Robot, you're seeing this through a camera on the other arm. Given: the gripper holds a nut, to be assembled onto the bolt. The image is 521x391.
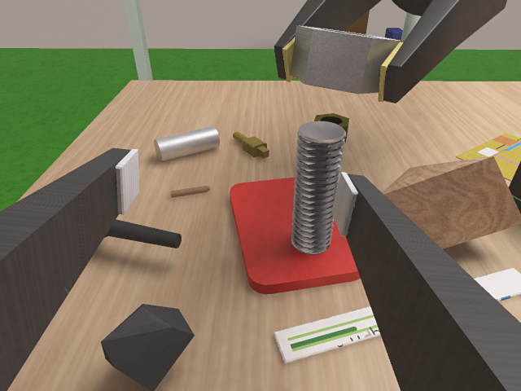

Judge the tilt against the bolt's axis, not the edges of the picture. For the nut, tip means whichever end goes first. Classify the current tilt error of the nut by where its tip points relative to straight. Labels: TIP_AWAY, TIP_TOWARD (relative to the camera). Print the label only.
TIP_TOWARD
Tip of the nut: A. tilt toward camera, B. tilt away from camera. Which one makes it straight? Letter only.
B
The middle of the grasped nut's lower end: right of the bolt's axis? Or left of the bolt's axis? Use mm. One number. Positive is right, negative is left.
5
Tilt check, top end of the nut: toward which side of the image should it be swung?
Left
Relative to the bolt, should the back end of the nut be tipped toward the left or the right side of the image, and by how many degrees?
Toward the left side, 5 degrees
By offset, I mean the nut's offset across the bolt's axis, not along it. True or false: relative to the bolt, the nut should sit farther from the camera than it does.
True
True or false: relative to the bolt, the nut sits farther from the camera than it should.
False
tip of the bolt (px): (321, 130)
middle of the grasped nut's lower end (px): (337, 83)
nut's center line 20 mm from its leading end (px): (347, 34)
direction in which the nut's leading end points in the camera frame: [-0.12, 0.88, 0.45]
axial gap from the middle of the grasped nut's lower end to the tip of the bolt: 24 mm
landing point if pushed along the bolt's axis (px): (331, 134)
